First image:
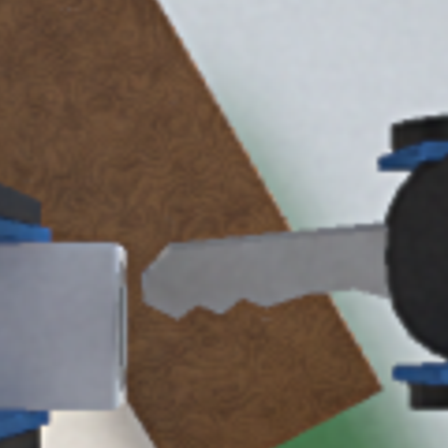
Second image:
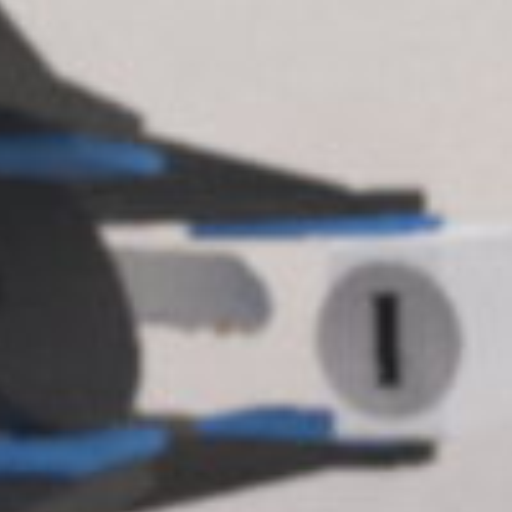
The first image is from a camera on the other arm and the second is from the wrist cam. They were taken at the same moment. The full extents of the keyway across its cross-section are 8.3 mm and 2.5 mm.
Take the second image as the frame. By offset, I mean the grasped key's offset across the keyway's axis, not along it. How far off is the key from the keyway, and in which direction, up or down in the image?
5.6 mm up
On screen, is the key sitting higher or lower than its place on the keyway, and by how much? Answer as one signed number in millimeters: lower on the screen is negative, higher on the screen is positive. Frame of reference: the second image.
+5.6 mm
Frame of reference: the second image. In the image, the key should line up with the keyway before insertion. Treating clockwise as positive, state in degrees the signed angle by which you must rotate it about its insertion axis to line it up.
+23°
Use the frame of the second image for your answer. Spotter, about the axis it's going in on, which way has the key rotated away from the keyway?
Counterclockwise
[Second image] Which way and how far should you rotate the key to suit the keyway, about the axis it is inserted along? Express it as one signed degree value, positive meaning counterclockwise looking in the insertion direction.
-23°
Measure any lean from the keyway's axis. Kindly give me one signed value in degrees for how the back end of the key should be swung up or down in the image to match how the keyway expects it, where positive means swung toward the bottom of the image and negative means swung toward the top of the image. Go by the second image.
+5°
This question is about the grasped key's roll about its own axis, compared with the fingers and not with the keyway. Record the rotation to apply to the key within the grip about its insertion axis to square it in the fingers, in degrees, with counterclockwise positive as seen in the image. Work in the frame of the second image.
-23°
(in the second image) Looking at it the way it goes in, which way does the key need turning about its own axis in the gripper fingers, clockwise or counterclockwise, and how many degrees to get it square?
23° clockwise
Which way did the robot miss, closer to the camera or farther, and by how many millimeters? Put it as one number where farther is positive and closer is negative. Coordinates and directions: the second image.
+9.7 mm
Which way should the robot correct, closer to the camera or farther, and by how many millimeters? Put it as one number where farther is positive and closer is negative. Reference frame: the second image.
-9.7 mm
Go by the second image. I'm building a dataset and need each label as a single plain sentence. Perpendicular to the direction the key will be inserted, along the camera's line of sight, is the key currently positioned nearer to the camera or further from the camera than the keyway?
It is positioned further from the camera.
